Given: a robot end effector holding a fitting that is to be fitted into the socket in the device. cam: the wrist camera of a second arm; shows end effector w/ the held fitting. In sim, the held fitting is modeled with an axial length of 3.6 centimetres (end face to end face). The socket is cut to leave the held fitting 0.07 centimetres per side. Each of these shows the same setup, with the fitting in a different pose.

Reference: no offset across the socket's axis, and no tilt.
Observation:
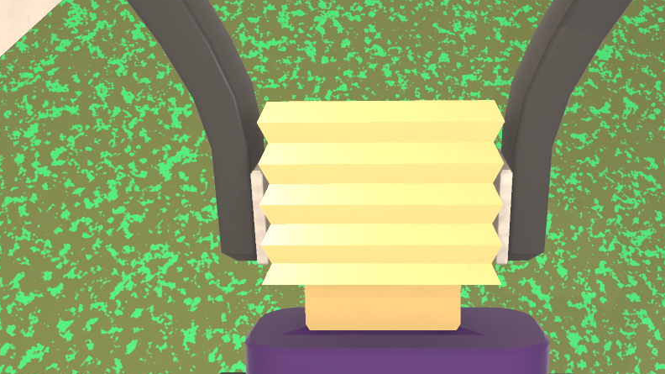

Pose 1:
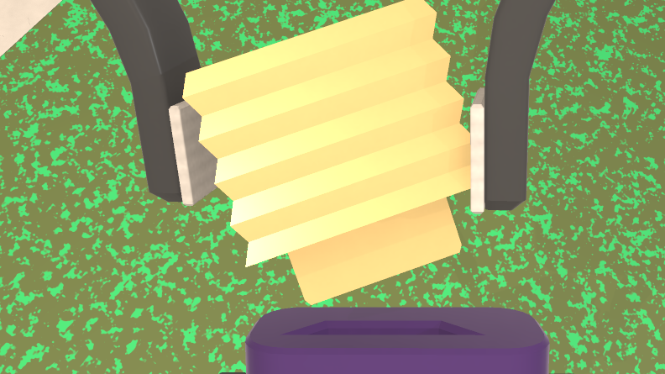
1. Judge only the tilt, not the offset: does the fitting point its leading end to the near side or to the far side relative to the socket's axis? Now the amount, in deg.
0 degrees
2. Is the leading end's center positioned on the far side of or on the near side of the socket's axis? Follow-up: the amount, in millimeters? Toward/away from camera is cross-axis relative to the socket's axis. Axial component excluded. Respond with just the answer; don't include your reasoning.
6.2 mm to the near side
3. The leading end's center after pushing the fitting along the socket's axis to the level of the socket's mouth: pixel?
[384, 340]
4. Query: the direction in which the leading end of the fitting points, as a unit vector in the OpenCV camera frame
[0.32, 0.94, 0.13]
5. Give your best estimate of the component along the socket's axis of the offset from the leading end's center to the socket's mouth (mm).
10.0

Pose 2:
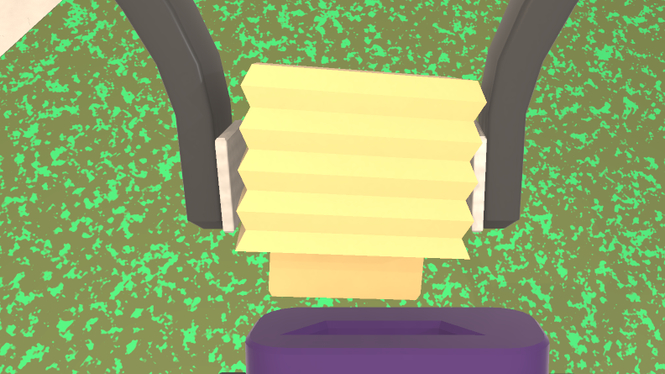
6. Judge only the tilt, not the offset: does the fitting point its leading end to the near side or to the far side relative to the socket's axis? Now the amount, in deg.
3 degrees to the far side
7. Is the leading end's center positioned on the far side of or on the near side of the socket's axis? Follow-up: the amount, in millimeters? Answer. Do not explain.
2.4 mm to the far side
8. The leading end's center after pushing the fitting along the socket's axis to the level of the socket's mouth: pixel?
[344, 323]
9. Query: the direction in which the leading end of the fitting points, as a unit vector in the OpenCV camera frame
[-0.08, 0.98, 0.20]
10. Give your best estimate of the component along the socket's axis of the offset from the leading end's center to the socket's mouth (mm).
4.9

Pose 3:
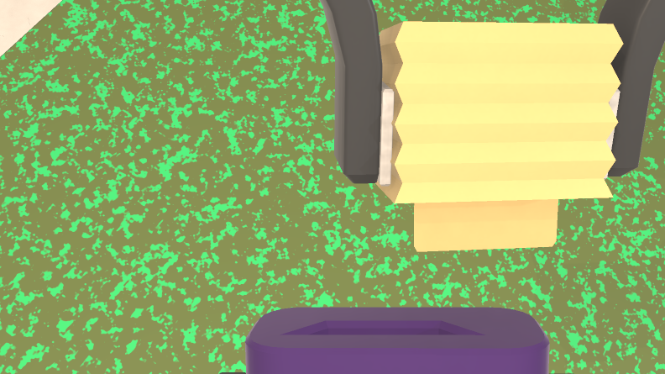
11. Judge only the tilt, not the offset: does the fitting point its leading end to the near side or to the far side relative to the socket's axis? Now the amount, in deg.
2 degrees to the far side
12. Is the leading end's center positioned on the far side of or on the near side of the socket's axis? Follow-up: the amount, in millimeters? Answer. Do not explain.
8.5 mm to the far side
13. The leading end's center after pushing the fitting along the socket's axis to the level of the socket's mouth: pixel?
[481, 313]
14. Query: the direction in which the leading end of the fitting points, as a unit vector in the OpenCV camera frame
[0.00, 0.98, 0.19]
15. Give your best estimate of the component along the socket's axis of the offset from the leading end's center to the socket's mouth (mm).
11.6

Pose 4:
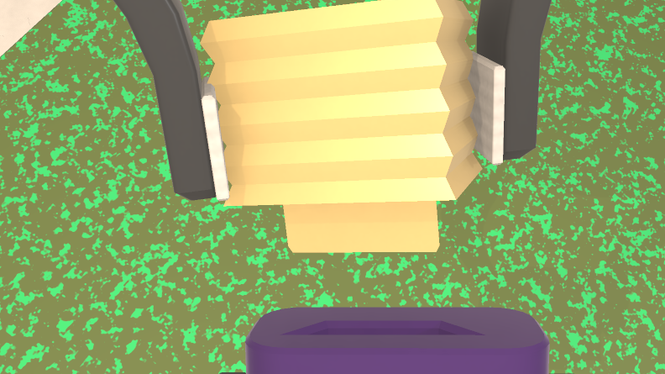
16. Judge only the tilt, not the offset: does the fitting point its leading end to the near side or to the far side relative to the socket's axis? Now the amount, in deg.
4 degrees to the far side
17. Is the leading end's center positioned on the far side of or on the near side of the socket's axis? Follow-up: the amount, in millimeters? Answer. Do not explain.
1.7 mm to the near side
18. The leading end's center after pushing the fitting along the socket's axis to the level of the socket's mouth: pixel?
[366, 331]
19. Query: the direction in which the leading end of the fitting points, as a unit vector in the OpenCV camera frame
[0.09, 0.97, 0.21]
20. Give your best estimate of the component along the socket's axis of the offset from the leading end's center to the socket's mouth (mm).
13.3

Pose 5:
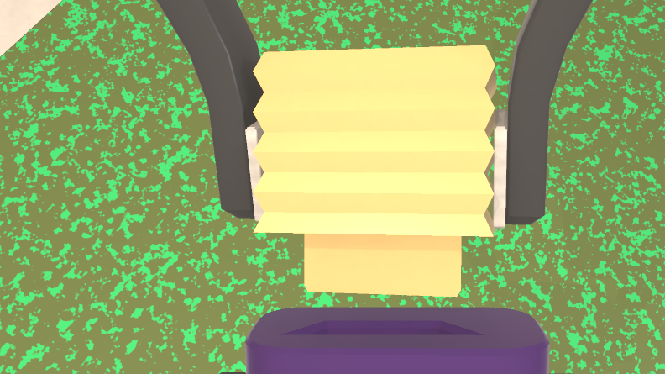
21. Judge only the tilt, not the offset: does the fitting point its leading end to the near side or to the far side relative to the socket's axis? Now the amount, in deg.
6 degrees to the near side
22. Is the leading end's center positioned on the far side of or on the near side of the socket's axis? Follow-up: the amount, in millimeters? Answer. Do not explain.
2.3 mm to the near side
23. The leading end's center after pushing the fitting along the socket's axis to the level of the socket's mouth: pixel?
[383, 332]
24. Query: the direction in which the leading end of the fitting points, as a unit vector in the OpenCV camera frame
[0.00, 1.00, 0.03]
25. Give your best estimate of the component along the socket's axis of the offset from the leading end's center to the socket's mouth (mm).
6.4
